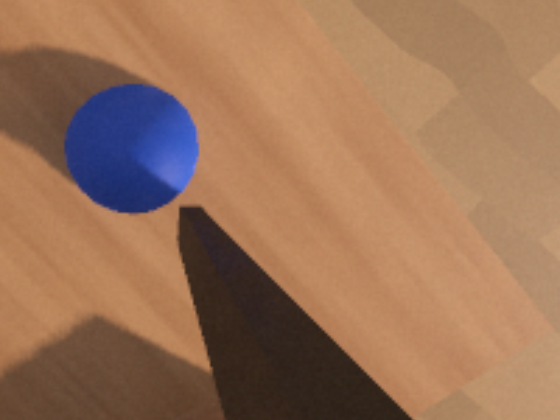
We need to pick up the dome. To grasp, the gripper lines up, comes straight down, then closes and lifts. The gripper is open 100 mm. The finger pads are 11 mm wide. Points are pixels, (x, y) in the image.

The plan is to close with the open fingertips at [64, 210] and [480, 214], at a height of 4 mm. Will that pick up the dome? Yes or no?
No
